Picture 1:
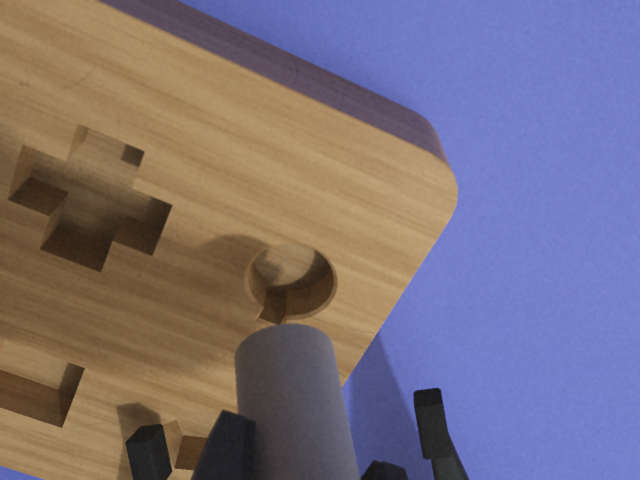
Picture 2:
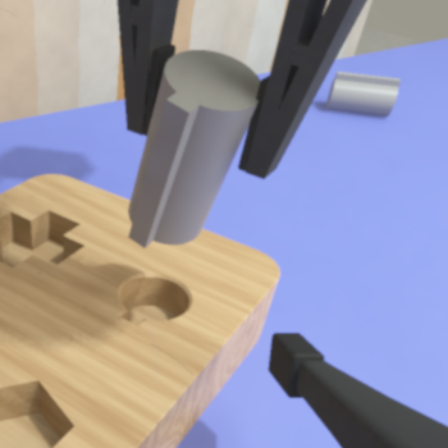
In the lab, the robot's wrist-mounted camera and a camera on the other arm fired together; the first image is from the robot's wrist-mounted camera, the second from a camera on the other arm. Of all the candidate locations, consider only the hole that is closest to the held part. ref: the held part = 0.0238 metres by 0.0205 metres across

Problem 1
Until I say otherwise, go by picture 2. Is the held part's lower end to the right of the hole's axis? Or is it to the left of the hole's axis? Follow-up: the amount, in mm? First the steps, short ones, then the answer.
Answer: Leading end at (166, 215), hole at (154, 295)
Gap along the axis ≈ 27.4 mm
Pushed straight in, it lands at (155, 295)
Its miss has a component of 0.2 px to the right
Scale that way ≈ 3.34 px/mm
Offset = 0.2 / 3.34 = 0.1 mm
Final answer: right, 0.1 mm

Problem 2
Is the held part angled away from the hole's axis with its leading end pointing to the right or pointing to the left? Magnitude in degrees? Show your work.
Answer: Leading end at (166, 215)
30 mm back along its center line: (199, 119)
If it were straight, that would be at (181, 100)
The difference has a component of 20.1 px to the right
At about 4.52 px/mm, that's 20.1 / 4.52 = 4.4 mm
Its tail end leans asin(4.4 / 30) = 8° that way, so its leading end points to the left
Final answer: left, 8 degrees

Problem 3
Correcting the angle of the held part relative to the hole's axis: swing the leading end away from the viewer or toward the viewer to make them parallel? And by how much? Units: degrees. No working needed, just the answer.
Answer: toward, 15 degrees
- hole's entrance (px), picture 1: (290, 282)
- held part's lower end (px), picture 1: (284, 355)
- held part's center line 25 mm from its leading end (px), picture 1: (299, 469)
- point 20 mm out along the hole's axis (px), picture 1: (286, 333)
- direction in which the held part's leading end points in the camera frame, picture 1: [-0.14, -0.67, 0.73]
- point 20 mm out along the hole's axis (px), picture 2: (162, 239)
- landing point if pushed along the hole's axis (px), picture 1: (291, 281)

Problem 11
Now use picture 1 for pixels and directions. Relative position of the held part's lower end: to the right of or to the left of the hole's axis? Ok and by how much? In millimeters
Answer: right, 0.1 mm
